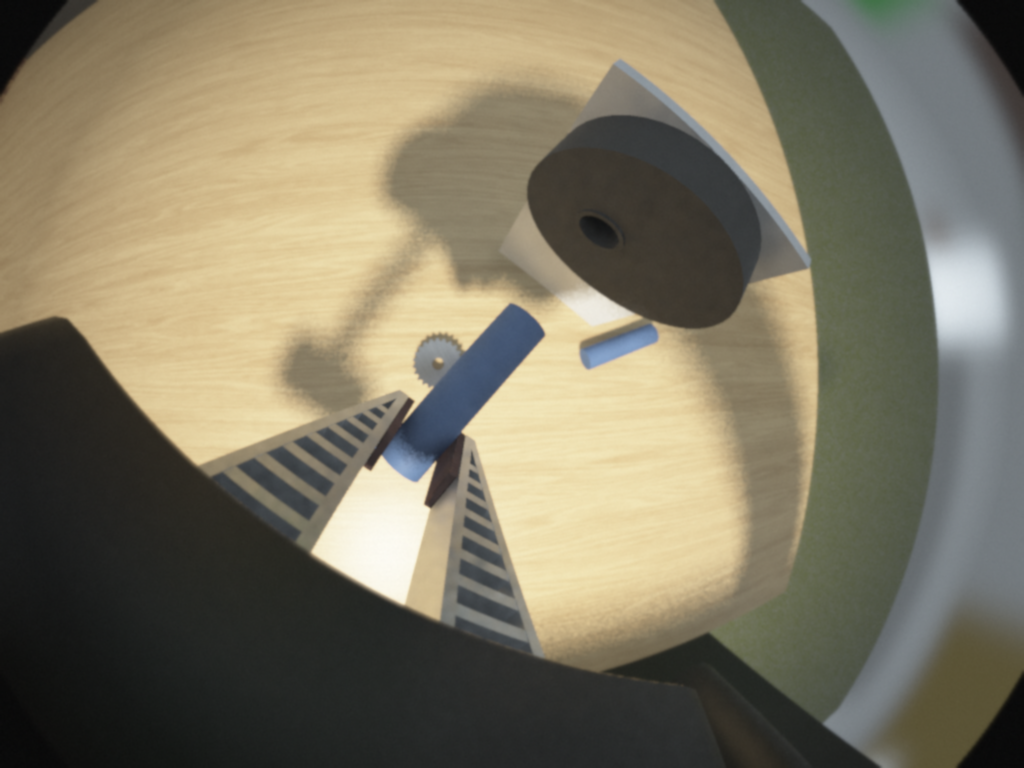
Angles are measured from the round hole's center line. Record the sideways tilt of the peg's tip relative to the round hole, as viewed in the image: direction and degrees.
Right, 5°
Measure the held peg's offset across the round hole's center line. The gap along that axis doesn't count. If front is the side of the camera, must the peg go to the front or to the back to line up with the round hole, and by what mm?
To the front, 2.3 mm.
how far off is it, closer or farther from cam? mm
farther, 2.3 mm
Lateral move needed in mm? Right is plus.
1.6 mm
